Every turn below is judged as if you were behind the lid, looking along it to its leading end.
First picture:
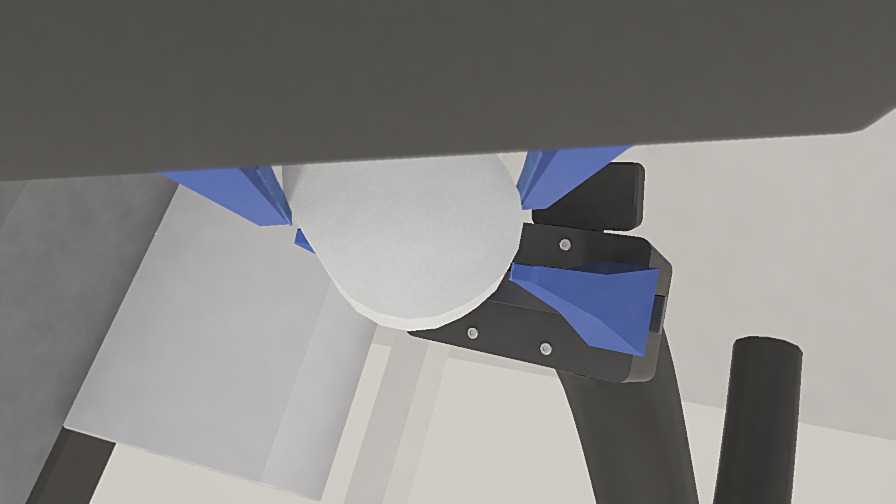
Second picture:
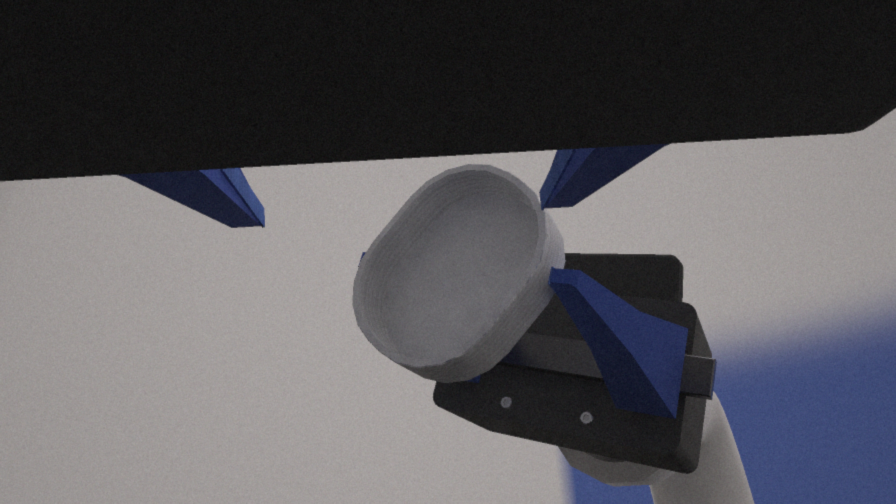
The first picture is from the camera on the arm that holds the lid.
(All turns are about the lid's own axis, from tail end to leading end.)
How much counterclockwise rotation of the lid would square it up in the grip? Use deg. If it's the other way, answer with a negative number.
-29
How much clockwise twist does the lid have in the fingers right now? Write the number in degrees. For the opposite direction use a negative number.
-29
